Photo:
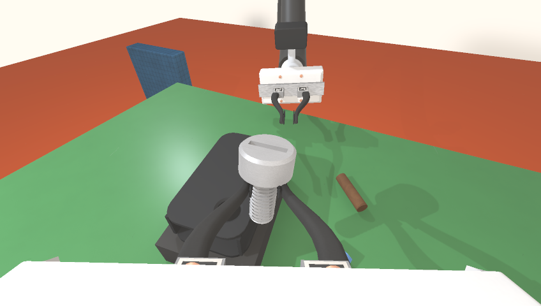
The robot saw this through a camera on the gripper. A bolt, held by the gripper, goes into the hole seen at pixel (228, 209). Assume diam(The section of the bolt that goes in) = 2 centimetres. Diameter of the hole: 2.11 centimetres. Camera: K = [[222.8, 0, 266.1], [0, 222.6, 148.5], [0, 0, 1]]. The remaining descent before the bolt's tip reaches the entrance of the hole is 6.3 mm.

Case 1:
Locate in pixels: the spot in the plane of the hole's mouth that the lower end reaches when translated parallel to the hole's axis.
(261, 219)
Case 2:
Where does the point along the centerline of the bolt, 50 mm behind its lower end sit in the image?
(266, 163)
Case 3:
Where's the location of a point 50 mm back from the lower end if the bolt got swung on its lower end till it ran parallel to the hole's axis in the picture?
(260, 172)
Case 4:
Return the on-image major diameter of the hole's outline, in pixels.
25 px
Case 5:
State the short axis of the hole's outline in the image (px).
21 px
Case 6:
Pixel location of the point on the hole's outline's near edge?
(228, 220)
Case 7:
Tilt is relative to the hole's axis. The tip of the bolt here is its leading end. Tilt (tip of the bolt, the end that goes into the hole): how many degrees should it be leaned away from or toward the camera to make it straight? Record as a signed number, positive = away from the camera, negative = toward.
9°
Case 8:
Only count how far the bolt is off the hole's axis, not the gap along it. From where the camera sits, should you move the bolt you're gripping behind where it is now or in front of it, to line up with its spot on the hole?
Behind
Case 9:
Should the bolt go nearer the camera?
No
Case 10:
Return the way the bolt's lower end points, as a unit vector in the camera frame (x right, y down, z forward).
[-0.08, 0.85, 0.52]
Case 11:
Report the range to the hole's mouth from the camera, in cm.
19.9 cm
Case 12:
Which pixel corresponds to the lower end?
(261, 214)
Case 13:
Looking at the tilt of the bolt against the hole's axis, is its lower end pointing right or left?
left
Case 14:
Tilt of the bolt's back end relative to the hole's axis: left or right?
right
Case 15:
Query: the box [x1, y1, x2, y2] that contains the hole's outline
[215, 198, 240, 220]
